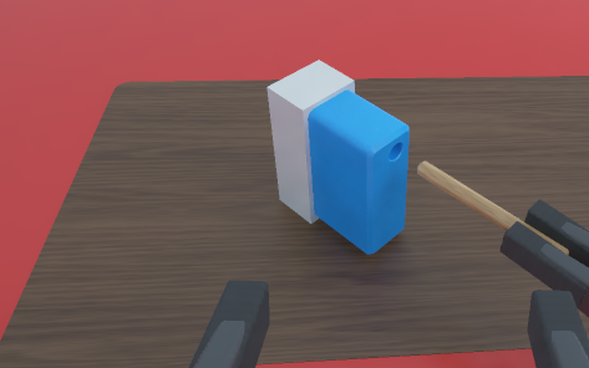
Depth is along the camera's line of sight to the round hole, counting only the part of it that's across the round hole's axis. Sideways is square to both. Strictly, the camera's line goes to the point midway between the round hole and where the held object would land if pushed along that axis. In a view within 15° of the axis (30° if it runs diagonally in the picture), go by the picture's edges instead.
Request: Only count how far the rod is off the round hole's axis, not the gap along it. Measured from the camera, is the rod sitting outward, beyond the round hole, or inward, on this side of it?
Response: Outward
